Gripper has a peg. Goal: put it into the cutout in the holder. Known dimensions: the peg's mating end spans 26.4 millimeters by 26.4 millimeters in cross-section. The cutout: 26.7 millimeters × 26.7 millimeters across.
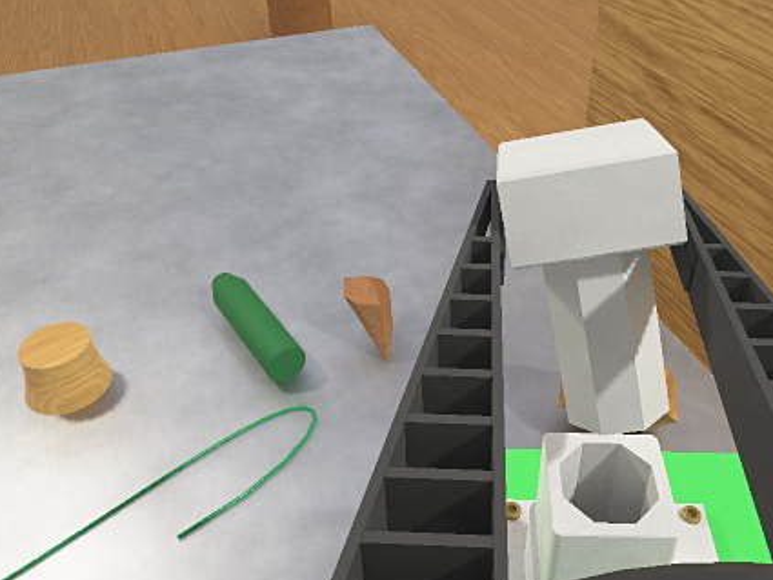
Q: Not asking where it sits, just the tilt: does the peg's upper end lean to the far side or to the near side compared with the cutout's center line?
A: Far side
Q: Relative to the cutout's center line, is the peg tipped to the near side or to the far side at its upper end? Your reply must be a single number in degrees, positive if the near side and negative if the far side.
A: -13.5
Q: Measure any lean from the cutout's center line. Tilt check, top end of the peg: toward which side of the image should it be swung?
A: Right
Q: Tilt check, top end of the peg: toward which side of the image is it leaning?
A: Left
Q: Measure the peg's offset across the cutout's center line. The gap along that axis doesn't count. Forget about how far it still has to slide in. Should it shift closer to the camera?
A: Yes
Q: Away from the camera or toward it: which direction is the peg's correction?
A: Toward the camera.
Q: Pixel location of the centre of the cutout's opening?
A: [608, 481]
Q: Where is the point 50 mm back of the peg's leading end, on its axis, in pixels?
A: [590, 232]
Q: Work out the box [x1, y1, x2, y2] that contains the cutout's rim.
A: [559, 442, 658, 523]
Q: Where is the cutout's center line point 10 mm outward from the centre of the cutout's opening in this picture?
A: [612, 457]
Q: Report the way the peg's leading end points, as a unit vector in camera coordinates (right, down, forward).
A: [0.19, 0.95, 0.26]
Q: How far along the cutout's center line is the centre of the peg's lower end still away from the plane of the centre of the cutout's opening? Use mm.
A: 25 mm
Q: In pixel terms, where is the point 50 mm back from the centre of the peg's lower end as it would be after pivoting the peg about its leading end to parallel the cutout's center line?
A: [642, 257]
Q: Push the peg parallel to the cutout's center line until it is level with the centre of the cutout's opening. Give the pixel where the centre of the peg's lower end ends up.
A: [605, 464]
